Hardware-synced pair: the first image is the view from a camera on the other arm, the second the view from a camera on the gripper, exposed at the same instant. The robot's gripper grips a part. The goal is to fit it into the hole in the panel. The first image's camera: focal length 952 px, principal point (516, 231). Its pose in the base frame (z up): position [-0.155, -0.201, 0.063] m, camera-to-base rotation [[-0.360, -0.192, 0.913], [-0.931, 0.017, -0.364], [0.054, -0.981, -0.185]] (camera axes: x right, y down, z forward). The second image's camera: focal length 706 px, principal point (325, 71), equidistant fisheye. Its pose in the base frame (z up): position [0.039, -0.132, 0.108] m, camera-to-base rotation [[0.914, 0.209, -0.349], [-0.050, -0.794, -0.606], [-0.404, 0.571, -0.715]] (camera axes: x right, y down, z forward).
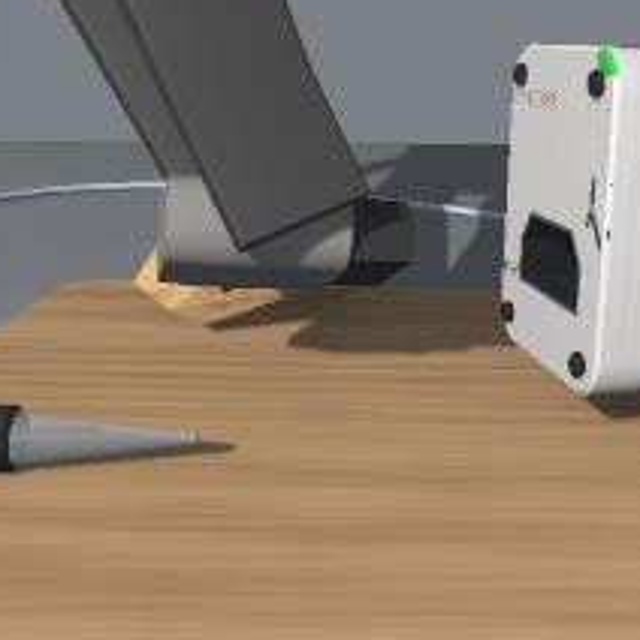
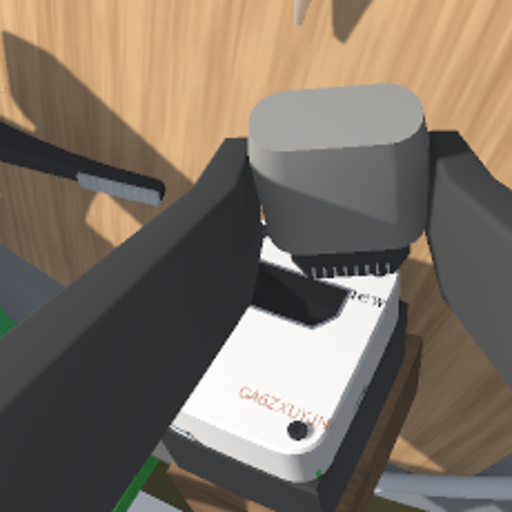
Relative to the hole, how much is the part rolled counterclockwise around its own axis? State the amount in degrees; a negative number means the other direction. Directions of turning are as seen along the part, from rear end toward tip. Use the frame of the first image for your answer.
+24.2
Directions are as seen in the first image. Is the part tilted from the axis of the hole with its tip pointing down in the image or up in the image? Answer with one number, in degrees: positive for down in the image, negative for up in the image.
+4.3
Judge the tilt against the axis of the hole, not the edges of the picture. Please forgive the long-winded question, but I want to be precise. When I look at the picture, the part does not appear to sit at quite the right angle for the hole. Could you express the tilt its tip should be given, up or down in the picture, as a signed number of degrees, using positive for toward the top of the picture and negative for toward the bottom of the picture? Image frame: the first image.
+4.3°
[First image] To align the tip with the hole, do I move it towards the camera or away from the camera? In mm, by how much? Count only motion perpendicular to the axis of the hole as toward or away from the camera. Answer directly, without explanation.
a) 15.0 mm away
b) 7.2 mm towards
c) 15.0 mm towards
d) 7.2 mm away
c
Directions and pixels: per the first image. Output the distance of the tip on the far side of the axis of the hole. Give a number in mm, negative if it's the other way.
+15.0
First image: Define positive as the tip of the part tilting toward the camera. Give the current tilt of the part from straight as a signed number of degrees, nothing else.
-1.6
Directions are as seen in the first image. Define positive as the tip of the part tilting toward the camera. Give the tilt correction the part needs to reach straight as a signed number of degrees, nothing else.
1.6
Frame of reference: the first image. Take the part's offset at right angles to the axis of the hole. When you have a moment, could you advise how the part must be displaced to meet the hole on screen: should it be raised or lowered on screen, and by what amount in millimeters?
Lowered, 3.2 mm
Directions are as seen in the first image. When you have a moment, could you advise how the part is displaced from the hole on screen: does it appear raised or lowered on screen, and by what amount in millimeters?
Raised, 3.2 mm
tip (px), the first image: (394, 244)
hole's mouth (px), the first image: (548, 258)
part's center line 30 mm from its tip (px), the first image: (215, 234)
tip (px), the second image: (350, 253)
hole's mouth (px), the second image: (289, 294)
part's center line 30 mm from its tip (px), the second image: (339, 151)
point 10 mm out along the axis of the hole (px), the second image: (285, 268)
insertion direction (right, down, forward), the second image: [0.05, 0.79, 0.61]
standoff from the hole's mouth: 22.7 mm
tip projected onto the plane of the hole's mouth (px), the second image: (353, 315)
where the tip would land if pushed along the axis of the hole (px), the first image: (515, 241)
